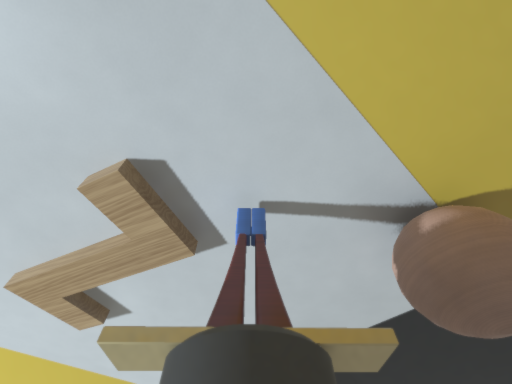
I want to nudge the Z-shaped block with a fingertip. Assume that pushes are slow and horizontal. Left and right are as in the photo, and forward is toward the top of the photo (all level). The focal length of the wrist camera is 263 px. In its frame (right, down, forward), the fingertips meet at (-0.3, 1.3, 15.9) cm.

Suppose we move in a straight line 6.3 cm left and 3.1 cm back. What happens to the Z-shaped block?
It slides along with almost no turn.

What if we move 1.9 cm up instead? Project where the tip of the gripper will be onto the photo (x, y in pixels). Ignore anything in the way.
(250, 236)

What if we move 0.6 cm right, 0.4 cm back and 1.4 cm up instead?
(261, 235)
